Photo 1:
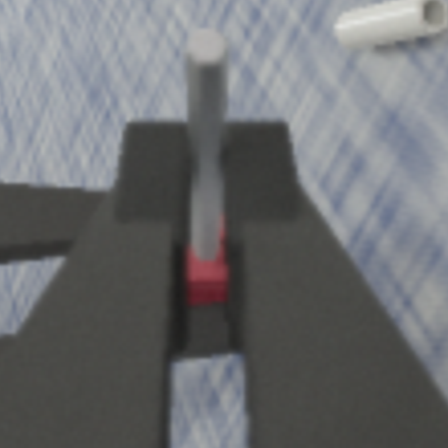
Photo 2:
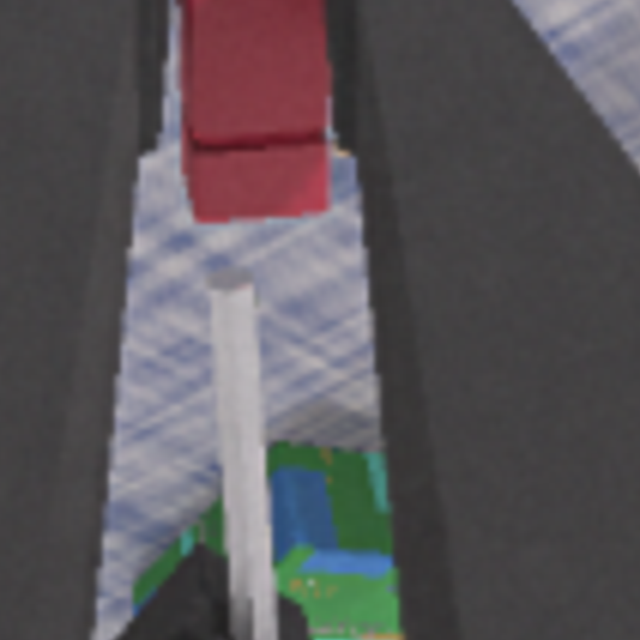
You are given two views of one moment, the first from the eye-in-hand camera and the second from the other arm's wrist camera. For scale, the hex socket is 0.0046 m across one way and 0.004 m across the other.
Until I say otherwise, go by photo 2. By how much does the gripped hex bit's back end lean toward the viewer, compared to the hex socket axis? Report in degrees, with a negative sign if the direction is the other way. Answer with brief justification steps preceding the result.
Leading end at (231, 277)
30 mm back along its center line: (253, 598)
If it were straight, that would be at (239, 601)
The difference has a component of 2.3 px away from the viewer
At about 8.17 px/mm, that's 2.3 / 8.17 = 0.3 mm
Its back end leans asin(0.3 / 30) = 1° that way, so its leading end points toward the viewer
=> -1
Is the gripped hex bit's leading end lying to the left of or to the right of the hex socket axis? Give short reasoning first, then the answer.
Leading end at (231, 277), hex socket at (253, 192)
Gap along the axis ≈ 6.9 mm
Pushed straight in, it lands at (229, 198)
Its miss has a component of 24.5 px to the left
Scale that way ≈ 12.53 px/mm
Offset = 24.5 / 12.53 = 2.0 mm
=> left
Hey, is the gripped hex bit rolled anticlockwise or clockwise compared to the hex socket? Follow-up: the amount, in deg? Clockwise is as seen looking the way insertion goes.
Unclear from this view: probably between 43° clockwise and 7° clockwise. A closer look or another angle would help.
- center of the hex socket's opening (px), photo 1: (211, 246)
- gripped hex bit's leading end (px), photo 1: (206, 249)
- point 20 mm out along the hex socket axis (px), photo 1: (211, 215)
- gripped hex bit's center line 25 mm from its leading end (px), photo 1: (206, 201)
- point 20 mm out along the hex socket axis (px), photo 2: (258, 415)
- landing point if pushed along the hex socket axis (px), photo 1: (206, 259)
